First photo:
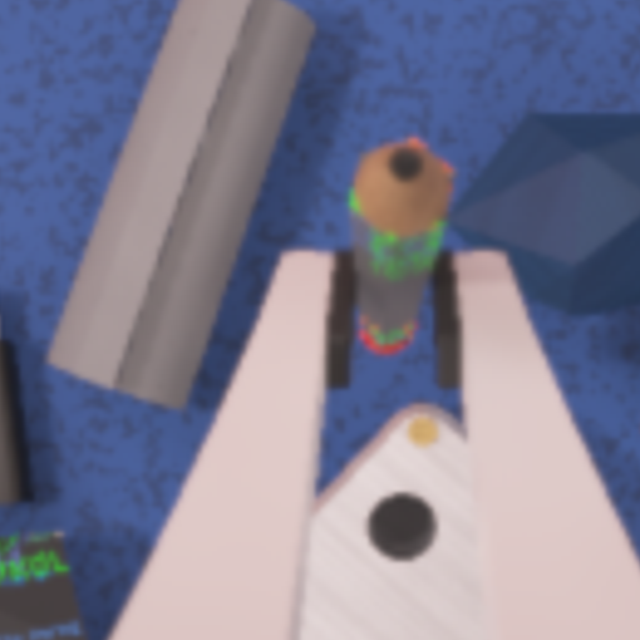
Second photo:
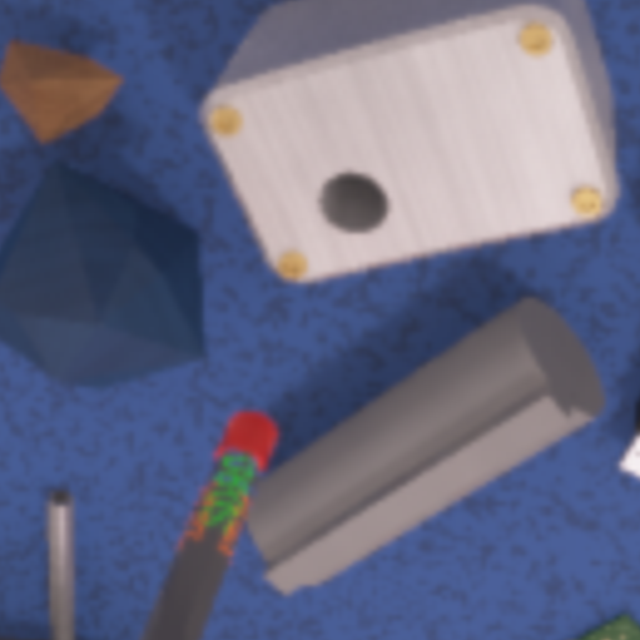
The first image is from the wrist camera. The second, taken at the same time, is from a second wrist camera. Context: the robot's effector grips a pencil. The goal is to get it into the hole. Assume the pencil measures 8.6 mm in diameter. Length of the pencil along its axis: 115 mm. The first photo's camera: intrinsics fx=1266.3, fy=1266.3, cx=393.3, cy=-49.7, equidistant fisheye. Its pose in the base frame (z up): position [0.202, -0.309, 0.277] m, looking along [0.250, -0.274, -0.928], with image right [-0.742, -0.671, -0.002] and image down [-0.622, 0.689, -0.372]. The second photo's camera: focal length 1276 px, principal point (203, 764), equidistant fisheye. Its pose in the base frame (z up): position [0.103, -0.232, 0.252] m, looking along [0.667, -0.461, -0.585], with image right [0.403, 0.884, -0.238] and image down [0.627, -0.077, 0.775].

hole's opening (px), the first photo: (402, 527)
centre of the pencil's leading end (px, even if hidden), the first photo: (386, 327)
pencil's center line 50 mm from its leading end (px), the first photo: (391, 283)
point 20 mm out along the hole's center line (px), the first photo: (402, 536)
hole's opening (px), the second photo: (353, 203)
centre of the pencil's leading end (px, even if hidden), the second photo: (253, 427)
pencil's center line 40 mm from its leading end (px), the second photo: (192, 583)
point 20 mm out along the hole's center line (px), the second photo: (335, 257)
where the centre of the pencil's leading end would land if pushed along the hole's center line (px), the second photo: (284, 341)
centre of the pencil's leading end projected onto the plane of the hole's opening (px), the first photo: (387, 340)
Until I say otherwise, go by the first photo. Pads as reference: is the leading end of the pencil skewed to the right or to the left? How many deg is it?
left, 1°
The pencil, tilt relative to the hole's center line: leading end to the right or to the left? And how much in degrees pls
left, 1°
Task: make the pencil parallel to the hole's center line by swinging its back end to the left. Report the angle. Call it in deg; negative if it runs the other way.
1
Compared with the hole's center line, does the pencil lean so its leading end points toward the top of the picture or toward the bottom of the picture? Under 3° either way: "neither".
neither
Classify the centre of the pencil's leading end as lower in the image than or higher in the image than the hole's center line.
higher
